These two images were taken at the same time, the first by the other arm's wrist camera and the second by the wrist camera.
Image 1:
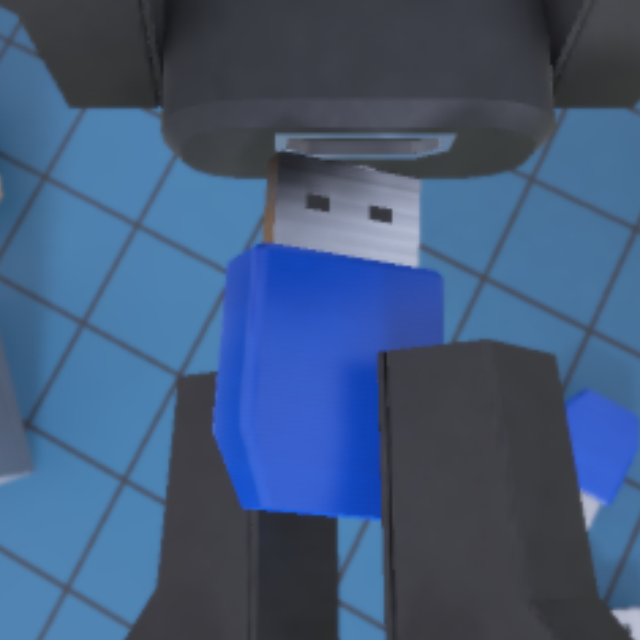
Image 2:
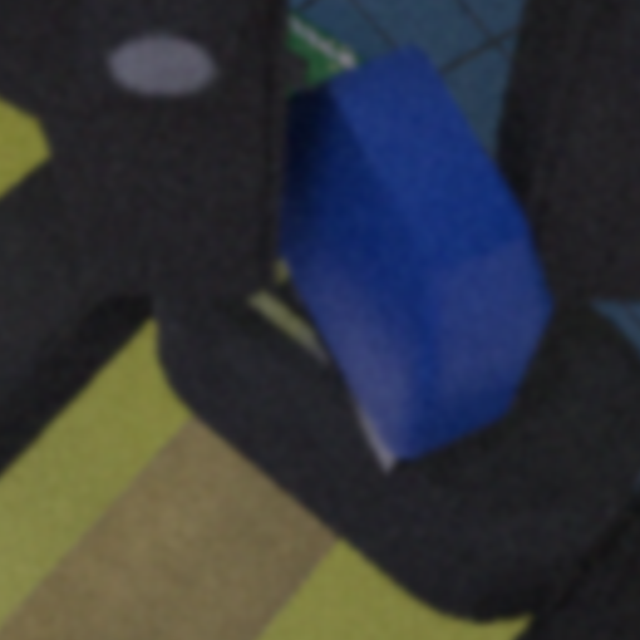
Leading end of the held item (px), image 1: [341, 169]
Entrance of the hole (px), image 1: [362, 146]
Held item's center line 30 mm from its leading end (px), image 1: [323, 513]
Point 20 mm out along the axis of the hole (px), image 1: [368, 357]
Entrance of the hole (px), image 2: [372, 334]
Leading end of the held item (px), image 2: [368, 368]
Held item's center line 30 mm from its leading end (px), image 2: [427, 155]
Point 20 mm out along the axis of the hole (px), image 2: [391, 186]
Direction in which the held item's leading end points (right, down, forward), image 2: [-0.07, 0.42, 0.90]
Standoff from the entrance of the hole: 0.34 cm
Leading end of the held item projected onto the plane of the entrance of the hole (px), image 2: [365, 390]
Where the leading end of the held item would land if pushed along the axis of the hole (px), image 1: [340, 134]
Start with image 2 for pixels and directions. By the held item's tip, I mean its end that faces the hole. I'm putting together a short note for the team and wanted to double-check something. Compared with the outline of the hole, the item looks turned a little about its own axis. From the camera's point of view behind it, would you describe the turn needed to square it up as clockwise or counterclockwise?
Counterclockwise
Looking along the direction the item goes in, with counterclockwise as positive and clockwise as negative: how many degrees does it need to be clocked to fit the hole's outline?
22°
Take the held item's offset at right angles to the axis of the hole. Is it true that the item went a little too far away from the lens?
No
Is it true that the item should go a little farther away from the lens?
Yes
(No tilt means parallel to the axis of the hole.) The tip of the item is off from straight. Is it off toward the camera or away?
away
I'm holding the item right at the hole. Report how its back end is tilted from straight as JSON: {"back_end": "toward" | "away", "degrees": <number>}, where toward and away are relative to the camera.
{"back_end": "toward", "degrees": 3}
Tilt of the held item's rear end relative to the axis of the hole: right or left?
Right
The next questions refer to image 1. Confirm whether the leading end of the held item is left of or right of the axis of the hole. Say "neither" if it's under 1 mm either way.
Left
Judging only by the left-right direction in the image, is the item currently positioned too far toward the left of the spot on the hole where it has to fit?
Yes
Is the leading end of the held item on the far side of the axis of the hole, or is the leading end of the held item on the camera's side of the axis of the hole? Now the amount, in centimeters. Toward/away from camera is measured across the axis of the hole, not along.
Camera's side, 0.36 cm
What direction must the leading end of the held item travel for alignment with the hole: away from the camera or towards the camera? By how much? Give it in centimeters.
Away, 0.36 cm
